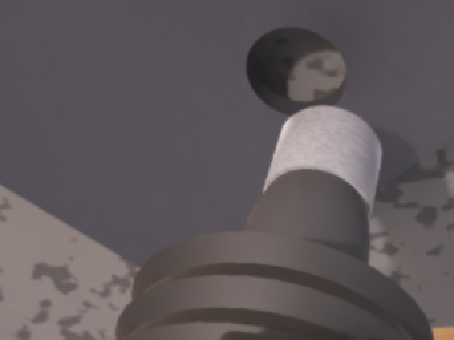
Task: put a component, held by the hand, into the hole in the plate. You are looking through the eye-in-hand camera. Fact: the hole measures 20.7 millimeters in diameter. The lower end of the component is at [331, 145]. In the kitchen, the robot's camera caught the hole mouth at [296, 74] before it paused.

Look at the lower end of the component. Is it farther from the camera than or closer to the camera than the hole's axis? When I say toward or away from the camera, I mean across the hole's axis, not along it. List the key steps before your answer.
Tip at [331, 145], hole at [296, 74]
Gap along the axis ≈ 16.4 mm
Pushed straight in, it lands at [336, 97]
Its miss has a component of 15.9 px farther from the camera
Scale that way ≈ 4.15 px/mm
Offset = 15.9 / 4.15 = 3.8 mm
So: farther
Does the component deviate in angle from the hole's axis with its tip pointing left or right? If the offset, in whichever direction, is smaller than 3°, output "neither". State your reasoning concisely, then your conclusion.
Tip at [331, 145]
30 mm back along its center line: [303, 259]
If it were straight, that would be at [321, 252]
The difference has a component of 16.8 px left
At about 5.75 px/mm, that's 16.8 / 5.75 = 2.9 mm
Its tail end leans asin(2.9 / 30) = 6° that way, so its tip points right
So: right
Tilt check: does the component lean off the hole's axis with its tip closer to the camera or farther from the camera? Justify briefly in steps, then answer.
If it were straight, the component would be seen about 38° from end-on
It's seen about 43° from end-on
Its tail end leans 43 - 38 = 5° farther from the camera, so its tip points closer to the camera
So: closer
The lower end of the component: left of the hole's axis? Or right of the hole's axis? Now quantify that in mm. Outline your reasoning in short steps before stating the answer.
Tip at [331, 145], hole at [296, 74]
Gap along the axis ≈ 16.4 mm
Pushed straight in, it lands at [336, 97]
Its miss has a component of 42.4 px right
Scale that way ≈ 4.85 px/mm
Offset = 42.4 / 4.85 = 8.7 mm
So: right, 8.7 mm
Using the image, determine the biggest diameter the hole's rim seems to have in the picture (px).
103 px
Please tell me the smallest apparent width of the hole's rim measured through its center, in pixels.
87 px
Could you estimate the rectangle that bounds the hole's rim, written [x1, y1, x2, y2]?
[245, 27, 346, 116]
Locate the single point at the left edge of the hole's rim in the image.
[246, 64]
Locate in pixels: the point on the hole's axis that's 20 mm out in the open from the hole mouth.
[287, 133]
